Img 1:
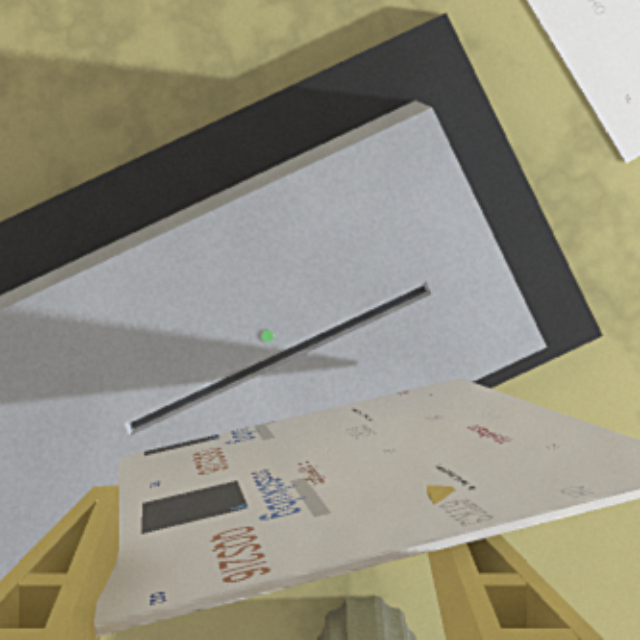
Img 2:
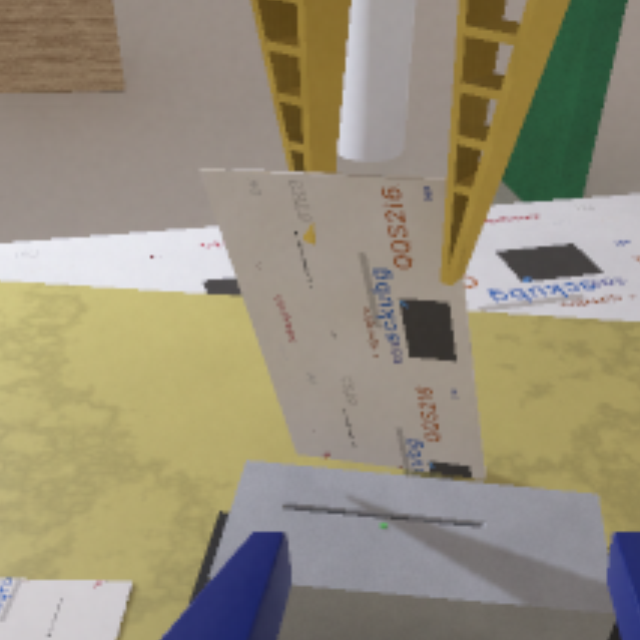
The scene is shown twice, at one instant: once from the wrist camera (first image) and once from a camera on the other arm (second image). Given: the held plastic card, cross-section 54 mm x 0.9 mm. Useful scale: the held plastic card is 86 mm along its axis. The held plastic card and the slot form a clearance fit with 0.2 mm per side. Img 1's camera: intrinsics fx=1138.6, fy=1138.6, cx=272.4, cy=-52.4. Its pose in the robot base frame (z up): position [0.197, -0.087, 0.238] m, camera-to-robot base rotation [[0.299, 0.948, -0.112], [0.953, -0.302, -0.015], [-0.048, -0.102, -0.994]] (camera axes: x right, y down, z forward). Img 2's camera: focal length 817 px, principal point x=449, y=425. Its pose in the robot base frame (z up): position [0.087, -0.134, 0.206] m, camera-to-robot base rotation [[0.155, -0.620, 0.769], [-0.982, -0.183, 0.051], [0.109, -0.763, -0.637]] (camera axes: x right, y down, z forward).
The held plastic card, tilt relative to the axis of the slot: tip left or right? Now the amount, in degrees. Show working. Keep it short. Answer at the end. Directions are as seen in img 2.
Tip at x=388, y=466
50 mm back along its center line: x=354, y=318
If it were straight, that would be at x=401, y=308
The difference has a component of 46.0 px left
At about 4.37 px/mm, that's 46.0 / 4.37 = 10.5 mm
Its rear end leans asin(10.5 / 50) = 12° that way, so its tip points right
So: Right, 12°
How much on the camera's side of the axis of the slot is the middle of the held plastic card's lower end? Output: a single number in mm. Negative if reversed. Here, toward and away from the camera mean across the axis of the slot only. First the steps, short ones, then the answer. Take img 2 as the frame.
Img 2: tip at x=388, y=466, slot at x=384, y=515
Img 1: tip at x=294, y=419, slot at x=277, y=358
Let g be the gap along the axis, d the offset away from img 2's camera, and s the offset to the right in img 2
s ≈ -0.1 mm
In img 2 it looks 13.3 mm out along the axis: 0.69 g + 0.72 d = 13.3
In img 1 it looks 4.1 mm across the axis (right is positive): 0.59 d - 0.8 s = 4.1
Solving: g = 12.2 mm, d = 6.8 mm
So: -6.8
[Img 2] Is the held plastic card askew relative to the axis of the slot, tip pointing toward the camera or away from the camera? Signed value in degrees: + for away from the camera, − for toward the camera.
5
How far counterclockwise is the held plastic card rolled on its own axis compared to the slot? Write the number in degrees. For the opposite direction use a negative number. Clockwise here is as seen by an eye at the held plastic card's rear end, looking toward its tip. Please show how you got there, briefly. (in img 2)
Across its tip, its midline runs from x=302, y=454 to x=480, y=478
Matched to the slot, that would run from x=296, y=470 to x=482, y=461
So it's rolled about 14° clockwise
So: -14
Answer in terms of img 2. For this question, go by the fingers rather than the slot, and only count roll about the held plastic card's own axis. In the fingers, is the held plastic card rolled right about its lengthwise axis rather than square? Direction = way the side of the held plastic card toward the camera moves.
Yes
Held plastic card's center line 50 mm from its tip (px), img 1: x=347, y=474
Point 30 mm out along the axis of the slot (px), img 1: x=268, y=413
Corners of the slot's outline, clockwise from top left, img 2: x=289, y=504, x=479, y=522, x=479, y=525, x=288, y=508
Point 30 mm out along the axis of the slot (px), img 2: x=391, y=432
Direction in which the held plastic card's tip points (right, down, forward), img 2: [0.10, 0.70, 0.70]
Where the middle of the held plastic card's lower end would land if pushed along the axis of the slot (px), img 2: x=385, y=497
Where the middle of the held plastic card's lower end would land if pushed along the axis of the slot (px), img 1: x=296, y=396
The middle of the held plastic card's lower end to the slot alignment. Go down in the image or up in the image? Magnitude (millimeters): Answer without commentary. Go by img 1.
Up, 6.1 mm
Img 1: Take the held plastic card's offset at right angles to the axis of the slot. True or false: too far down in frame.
True
